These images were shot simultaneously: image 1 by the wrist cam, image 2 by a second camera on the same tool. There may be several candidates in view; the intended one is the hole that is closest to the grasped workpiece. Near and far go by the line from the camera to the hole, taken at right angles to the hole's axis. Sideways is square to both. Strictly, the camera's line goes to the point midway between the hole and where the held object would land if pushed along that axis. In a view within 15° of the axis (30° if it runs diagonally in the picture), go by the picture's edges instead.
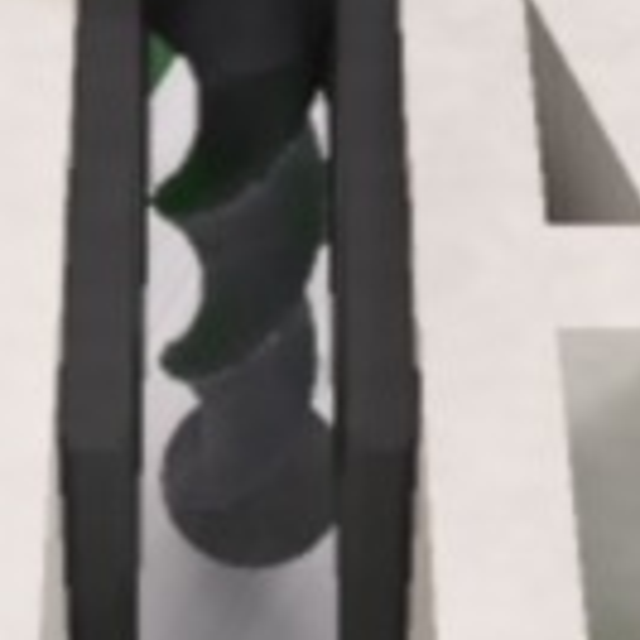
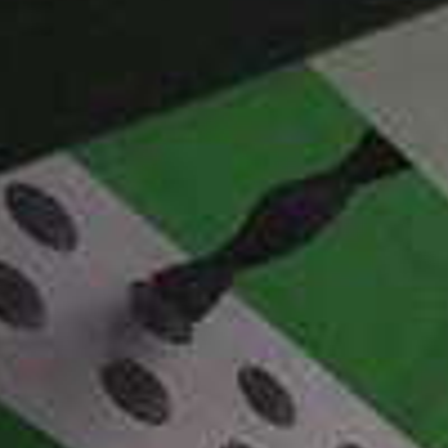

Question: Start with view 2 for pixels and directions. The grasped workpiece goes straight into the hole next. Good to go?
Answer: Yes. It's lined up and straight, so guide it straight in.
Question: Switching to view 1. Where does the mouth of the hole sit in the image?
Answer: [254, 476]
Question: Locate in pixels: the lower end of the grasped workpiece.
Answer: [238, 459]
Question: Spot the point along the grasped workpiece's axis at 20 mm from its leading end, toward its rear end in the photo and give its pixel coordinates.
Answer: [238, 225]
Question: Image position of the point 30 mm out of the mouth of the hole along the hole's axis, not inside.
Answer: [258, 102]
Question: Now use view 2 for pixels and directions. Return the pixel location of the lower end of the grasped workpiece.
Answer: [173, 299]
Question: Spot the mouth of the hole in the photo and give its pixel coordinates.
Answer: [161, 312]
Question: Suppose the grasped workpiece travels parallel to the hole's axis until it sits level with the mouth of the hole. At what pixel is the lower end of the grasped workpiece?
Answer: [161, 307]
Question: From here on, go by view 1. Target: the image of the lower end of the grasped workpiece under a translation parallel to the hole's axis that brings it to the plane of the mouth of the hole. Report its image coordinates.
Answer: [238, 471]
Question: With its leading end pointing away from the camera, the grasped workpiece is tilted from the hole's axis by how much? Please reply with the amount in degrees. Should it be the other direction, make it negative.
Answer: 0.0
